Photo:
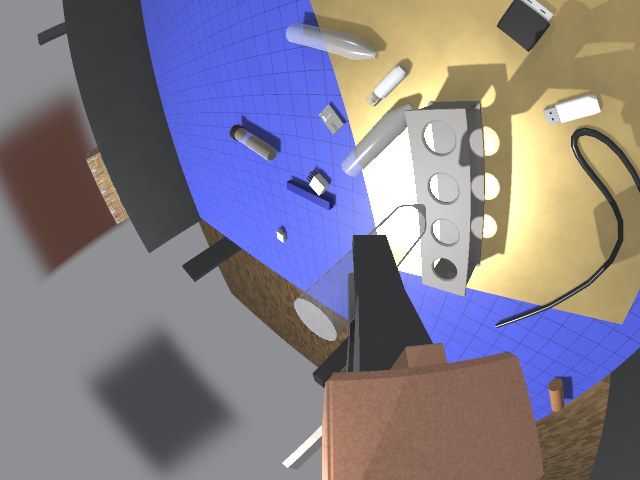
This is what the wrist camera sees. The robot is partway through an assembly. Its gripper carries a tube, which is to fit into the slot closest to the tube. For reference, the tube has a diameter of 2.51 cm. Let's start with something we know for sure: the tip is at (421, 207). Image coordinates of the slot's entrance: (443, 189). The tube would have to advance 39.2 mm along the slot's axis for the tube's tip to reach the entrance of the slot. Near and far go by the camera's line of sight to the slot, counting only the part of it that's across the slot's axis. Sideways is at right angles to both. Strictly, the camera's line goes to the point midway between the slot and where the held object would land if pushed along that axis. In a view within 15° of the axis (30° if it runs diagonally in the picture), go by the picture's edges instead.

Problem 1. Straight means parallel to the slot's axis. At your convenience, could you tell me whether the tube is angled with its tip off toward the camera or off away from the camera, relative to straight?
Away
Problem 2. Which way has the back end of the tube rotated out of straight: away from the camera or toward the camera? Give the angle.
Toward the camera, 2°
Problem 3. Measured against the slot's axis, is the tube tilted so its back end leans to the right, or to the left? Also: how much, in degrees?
1° right
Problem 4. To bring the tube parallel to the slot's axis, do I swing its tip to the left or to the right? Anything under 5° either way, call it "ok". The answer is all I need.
ok
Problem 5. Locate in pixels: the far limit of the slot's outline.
(434, 198)
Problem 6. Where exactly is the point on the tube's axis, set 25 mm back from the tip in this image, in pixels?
(407, 224)
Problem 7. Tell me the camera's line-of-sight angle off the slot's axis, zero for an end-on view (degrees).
31
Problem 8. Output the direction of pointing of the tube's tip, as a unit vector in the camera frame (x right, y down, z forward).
[0.65, -0.51, 0.57]
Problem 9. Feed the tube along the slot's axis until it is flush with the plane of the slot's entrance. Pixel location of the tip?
(440, 186)
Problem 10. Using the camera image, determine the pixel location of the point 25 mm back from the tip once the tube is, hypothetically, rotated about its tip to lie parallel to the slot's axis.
(405, 224)
